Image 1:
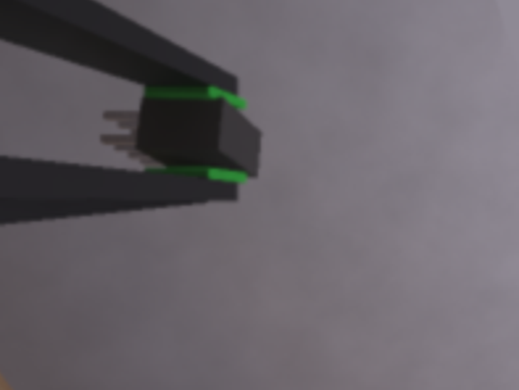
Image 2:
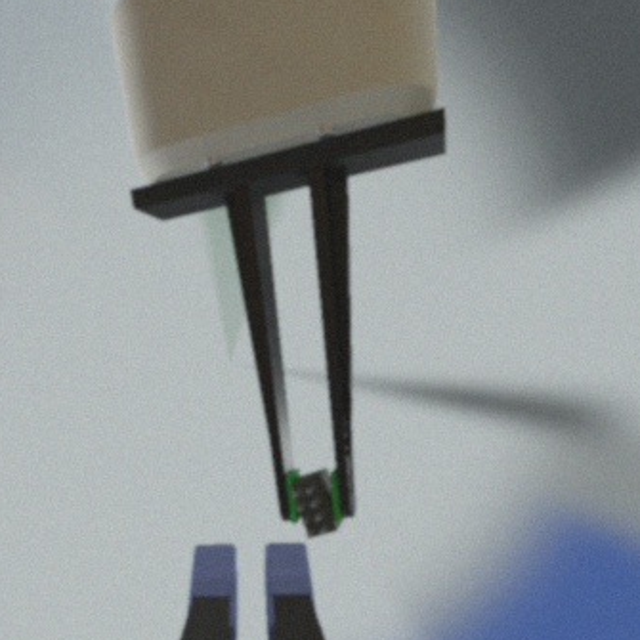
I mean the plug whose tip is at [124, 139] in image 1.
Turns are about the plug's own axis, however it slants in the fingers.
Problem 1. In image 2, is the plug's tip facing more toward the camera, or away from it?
toward
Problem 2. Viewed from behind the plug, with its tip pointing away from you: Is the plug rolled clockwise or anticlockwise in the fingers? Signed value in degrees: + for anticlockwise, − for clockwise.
-13
